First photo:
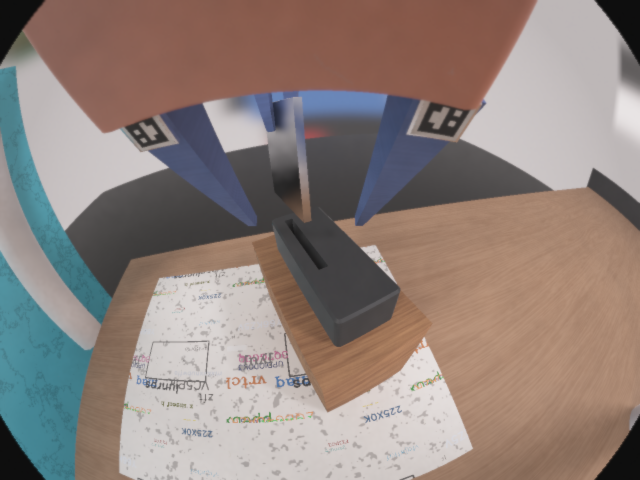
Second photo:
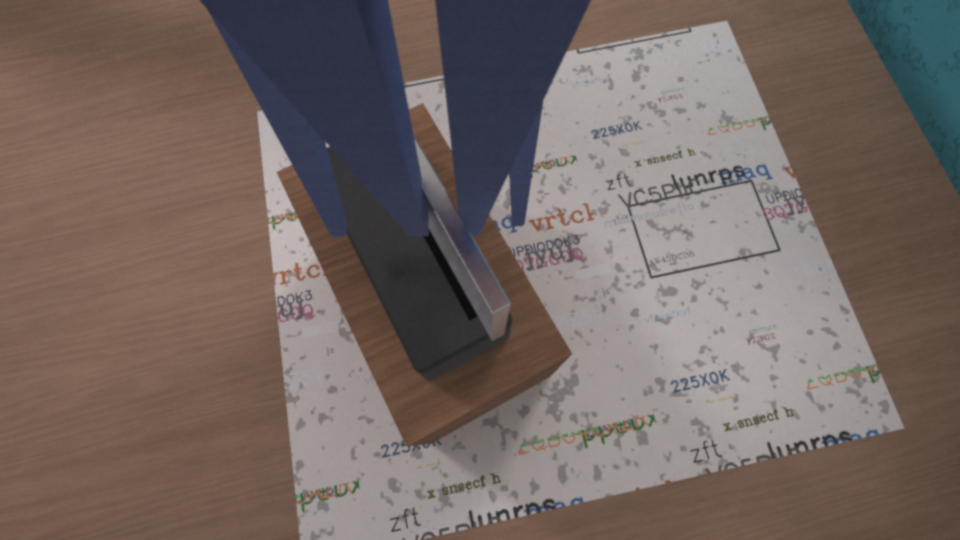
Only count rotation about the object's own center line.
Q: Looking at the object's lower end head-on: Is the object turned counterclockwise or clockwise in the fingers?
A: clockwise

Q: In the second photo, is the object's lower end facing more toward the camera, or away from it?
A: away

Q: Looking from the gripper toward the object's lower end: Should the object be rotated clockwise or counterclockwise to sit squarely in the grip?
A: clockwise

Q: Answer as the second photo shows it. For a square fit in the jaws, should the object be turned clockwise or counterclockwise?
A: clockwise

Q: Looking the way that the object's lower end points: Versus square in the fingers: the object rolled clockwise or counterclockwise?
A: counterclockwise
